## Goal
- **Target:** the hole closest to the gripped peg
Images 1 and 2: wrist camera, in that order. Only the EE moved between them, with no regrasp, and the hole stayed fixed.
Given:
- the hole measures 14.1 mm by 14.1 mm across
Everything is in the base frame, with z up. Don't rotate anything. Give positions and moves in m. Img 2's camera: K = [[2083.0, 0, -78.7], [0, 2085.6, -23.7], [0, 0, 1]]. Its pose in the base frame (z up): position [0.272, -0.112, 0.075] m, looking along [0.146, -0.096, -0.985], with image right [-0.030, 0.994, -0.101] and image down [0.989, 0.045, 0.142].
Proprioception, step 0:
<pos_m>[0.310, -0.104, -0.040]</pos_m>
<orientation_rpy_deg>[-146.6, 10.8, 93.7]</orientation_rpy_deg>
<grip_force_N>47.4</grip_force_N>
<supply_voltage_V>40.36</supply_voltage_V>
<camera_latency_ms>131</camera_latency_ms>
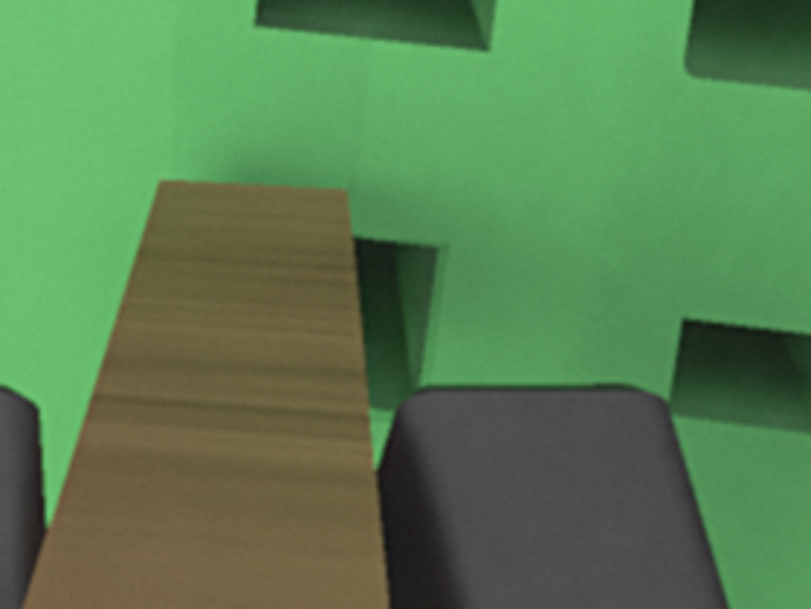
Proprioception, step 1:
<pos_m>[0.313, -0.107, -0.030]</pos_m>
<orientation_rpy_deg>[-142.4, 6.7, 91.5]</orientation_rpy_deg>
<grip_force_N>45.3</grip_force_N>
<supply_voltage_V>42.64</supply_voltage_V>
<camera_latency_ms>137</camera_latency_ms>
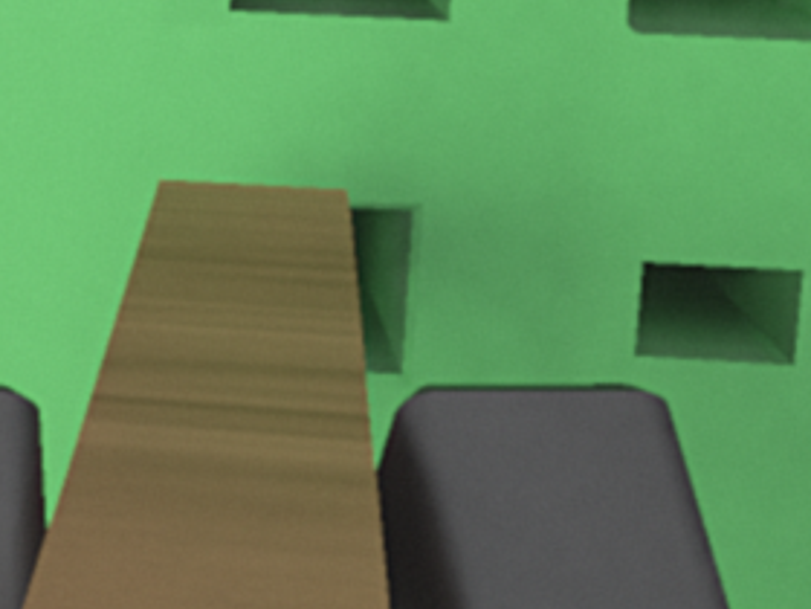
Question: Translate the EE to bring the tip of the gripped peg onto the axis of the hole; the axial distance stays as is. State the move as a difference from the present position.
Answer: [0.006, 0.007, 0.000]

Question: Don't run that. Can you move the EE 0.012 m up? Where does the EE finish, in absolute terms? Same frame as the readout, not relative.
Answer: [0.313, -0.107, -0.018]

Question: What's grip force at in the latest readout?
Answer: 45.3 N

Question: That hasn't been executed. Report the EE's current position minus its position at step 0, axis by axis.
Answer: [0.003, -0.003, 0.010]
